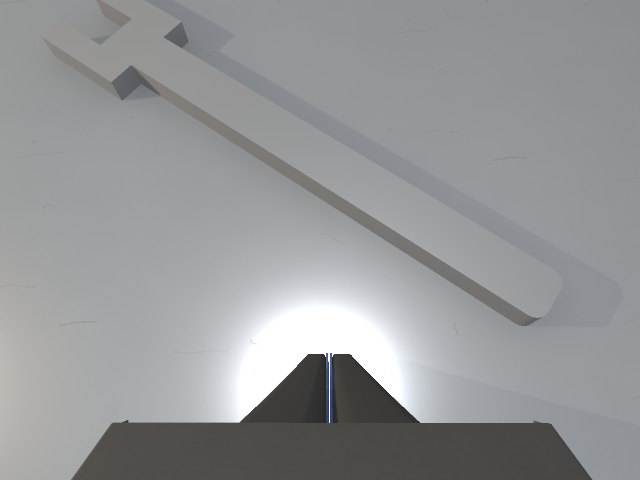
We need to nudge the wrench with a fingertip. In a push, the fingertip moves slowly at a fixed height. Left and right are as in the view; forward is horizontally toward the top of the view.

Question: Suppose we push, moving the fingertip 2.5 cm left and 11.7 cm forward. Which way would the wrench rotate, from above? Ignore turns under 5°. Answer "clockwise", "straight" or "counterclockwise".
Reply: counterclockwise

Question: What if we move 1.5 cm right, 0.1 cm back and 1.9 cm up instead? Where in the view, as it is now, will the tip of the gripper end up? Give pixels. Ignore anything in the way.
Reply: [382, 368]

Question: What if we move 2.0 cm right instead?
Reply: [392, 372]

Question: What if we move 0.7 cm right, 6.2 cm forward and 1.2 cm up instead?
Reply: [347, 182]
